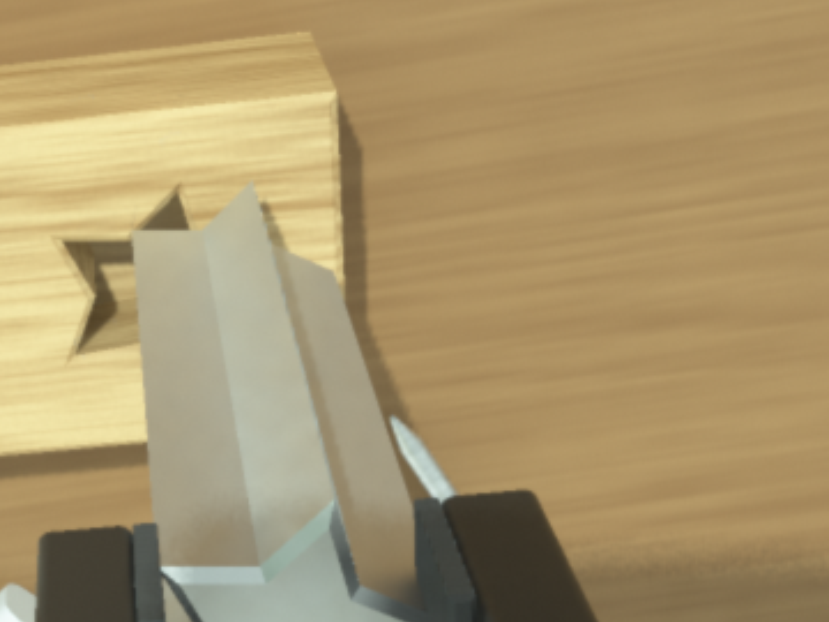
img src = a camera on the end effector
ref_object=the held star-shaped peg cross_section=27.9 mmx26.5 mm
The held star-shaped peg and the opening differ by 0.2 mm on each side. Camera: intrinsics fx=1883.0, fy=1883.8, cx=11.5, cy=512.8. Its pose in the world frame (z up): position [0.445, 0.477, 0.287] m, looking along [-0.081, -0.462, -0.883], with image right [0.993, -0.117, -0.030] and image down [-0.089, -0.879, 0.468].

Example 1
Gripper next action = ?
Move the held star-shaped peg 10 mm left and 4 mm to the far side. Then push it straight in.
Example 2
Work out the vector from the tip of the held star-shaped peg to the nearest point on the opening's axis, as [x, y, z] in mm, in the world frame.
[-9.7, -4.9, 0.0]
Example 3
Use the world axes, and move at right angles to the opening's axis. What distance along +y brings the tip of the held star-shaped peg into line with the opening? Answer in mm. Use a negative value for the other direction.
-5
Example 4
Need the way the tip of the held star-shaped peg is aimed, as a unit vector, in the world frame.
[0.00, 0.01, -1.00]
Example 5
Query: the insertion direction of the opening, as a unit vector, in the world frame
[0.00, 0.00, -1.00]
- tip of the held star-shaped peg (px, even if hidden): (224, 278)
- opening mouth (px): (153, 293)
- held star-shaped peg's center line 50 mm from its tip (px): (254, 439)
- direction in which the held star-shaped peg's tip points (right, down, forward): [0.03, -0.47, 0.88]
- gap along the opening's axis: 10 mm
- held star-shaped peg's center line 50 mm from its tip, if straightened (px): (255, 437)
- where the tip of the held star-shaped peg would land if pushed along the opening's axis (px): (219, 254)
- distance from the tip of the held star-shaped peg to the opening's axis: 11 mm
